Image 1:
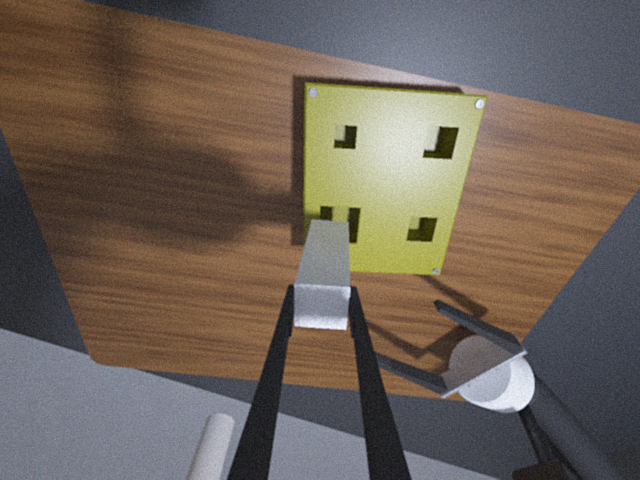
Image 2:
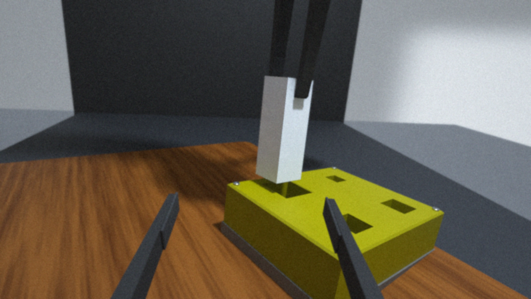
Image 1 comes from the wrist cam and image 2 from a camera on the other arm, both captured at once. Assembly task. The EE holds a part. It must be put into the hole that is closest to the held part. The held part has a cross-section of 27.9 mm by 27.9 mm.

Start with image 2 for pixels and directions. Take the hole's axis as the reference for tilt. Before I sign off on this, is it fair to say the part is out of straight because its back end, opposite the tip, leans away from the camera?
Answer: Yes
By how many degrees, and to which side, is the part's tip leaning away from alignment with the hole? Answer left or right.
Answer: 2 degrees, right
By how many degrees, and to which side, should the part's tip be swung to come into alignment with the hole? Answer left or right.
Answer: 2 degrees, left
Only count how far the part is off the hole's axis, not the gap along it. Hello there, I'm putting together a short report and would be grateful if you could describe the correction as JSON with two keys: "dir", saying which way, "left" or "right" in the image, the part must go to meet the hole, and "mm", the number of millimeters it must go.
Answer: {"dir": "right", "mm": 9.8}
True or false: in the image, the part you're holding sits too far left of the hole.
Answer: True
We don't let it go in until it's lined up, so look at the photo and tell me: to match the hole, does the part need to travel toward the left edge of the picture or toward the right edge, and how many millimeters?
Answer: Toward the right edge, 9.8 mm
